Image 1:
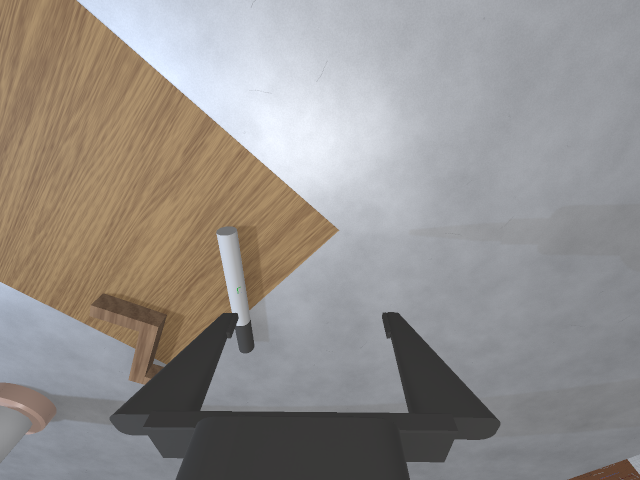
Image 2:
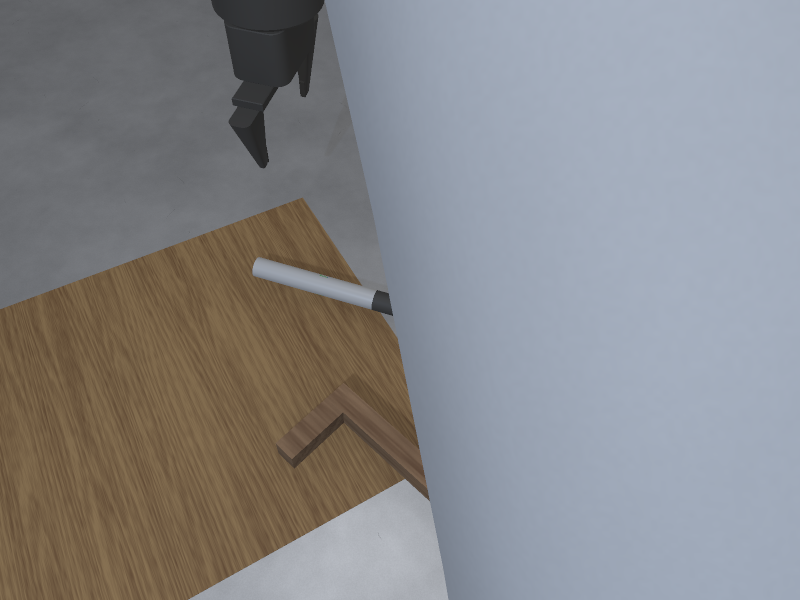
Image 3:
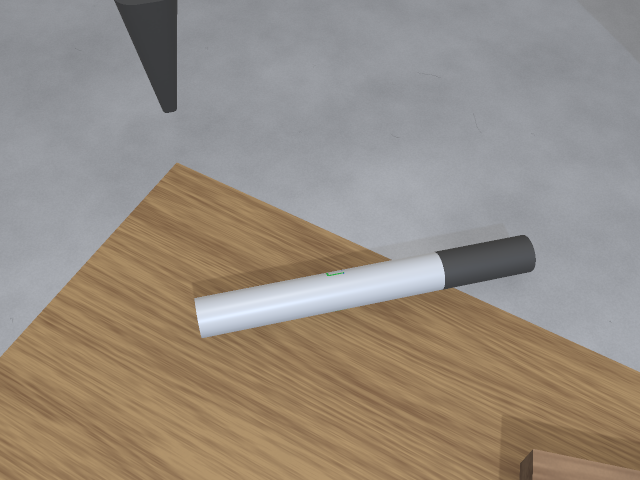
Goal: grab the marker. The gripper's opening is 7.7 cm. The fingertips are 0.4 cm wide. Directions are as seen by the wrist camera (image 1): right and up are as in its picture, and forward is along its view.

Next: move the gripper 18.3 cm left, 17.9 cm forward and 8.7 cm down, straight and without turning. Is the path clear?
No

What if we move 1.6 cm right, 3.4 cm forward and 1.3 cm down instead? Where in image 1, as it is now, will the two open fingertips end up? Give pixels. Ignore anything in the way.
[278, 319] and [394, 319]
